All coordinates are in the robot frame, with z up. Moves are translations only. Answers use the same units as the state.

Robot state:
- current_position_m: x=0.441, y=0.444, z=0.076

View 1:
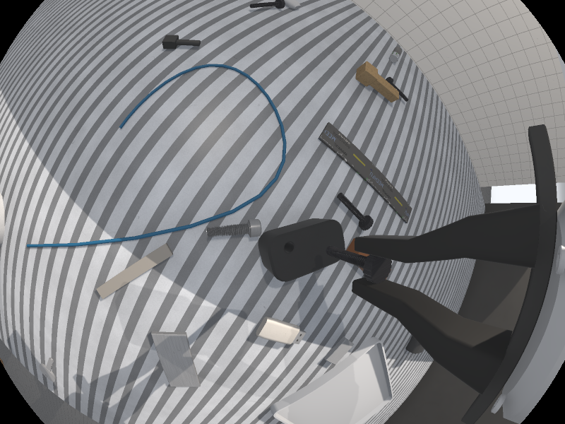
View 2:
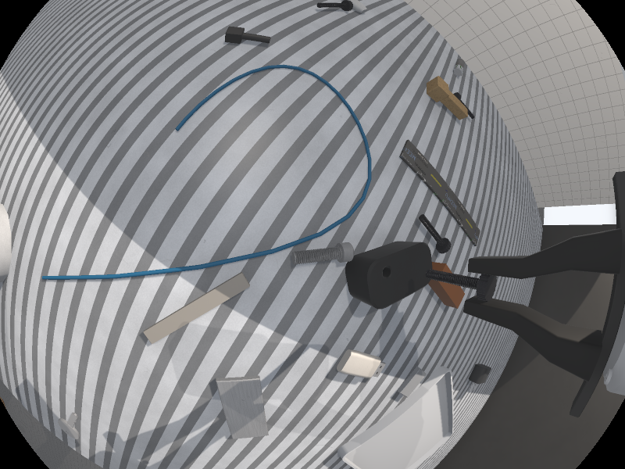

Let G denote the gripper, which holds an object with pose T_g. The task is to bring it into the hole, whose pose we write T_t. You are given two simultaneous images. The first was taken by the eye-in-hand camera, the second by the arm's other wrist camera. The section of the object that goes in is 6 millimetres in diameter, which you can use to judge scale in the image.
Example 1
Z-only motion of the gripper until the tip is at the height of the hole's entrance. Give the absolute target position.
x=0.441, y=0.444, z=0.060
